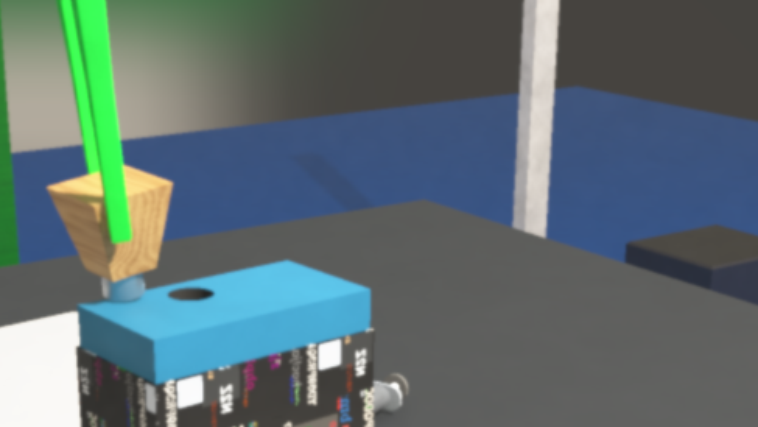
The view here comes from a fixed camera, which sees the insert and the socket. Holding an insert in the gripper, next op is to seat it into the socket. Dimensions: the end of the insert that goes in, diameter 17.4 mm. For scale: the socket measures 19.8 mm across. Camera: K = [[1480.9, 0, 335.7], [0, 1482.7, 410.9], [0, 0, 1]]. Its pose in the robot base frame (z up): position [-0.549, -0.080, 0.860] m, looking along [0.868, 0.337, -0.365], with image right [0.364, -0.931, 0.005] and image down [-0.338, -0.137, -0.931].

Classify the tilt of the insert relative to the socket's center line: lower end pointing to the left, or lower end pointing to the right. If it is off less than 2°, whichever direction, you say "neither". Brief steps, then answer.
Lower end at [124, 294]
20 mm back along its center line: [118, 249]
If it were straight, that would be at [122, 247]
The difference has a component of 4.1 px to the left
At about 2.44 px/mm, that's 4.1 / 2.44 = 1.7 mm
Its top leans asin(1.7 / 20) = 5° that way, so its lower end points to the right
Answer: right

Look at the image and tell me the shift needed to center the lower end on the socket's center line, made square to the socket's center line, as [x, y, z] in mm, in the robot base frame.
[14.9, -23.4, 0.0]

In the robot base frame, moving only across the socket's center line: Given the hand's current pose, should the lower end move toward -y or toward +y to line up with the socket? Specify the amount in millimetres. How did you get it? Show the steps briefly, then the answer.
Move to the right ≈ 27.7 mm, along [0.48, -0.88, 0.00]
Move away from the viewer ≈ 2.0 mm, along [0.88, 0.48, 0.00]
y: 27.7 × -0.88 + 2.0 × 0.48 = -23.4 mm
Answer: -y, 23.4 mm

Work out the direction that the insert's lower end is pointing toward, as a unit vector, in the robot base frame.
[0.11, -0.03, -0.99]
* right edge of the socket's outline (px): [214, 293]
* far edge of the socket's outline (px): [190, 287]
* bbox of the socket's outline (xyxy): [167, 287, 214, 301]
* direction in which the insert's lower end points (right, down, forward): [0.07, 0.89, 0.45]
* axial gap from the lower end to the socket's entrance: 1.5 mm
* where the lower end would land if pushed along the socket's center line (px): [124, 297]
